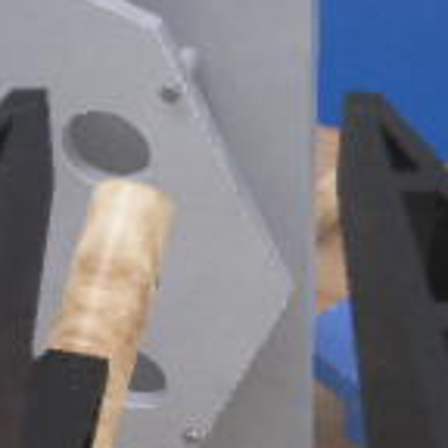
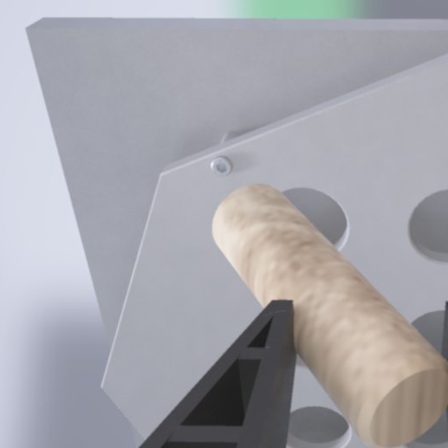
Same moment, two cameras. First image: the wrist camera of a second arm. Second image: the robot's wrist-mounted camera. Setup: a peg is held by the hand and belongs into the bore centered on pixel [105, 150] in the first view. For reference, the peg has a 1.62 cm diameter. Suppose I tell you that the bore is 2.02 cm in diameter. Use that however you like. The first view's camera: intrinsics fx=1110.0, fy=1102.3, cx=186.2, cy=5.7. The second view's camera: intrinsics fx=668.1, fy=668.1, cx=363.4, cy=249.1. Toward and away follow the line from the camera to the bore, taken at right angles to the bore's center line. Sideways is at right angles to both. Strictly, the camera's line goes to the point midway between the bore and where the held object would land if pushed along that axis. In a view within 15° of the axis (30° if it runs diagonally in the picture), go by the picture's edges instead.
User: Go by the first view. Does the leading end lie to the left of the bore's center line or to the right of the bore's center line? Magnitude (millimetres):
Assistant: Right, 9.9 mm

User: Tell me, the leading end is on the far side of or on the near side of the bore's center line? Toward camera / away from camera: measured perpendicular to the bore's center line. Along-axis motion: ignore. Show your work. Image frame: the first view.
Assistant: The first view: leading end at [136, 193], bore at [105, 150]
The second view: leading end at [249, 218], bore at [304, 227]
Let g be the gap along the axis, d the offset away from the first view's camera, and s the offset to the right in the first view
s ≈ 9.9 mm
In the first view it looks 4.1 mm out along the axis: 0.67 g + 0.75 d - 0.02 s = 4.1
In the second view it looks -11.0 mm across the axis (right is positive): 0.96 d + 0.27 s = -11.0
Solving: g = 22.4 mm, d = -14.2 mm
Answer: Near side

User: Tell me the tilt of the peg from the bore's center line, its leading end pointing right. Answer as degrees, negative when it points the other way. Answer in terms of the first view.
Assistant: -12

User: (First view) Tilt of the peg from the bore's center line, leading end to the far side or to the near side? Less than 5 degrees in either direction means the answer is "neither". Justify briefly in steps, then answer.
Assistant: If it were straight, the peg would be seen about 43° from end-on
It's seen about 73° from end-on
Its back end leans 73 - 43 = 30° to the far side, so its leading end points to the near side
Answer: Near side
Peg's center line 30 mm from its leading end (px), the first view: [92, 346]
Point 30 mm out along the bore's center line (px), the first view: [53, 240]
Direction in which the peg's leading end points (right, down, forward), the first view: [0.25, -0.86, 0.45]
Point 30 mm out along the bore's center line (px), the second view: [291, 303]
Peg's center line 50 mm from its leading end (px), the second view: [385, 377]
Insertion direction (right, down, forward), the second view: [0.01, -0.54, 0.84]
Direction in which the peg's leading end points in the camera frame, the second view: [-0.51, -0.49, 0.70]
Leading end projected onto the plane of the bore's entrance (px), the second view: [264, 168]
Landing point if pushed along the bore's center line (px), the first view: [169, 128]

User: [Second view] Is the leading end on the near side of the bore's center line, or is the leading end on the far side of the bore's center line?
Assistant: Near side

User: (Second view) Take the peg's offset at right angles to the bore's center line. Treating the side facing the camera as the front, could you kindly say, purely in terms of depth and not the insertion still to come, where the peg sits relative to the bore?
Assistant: In front of it
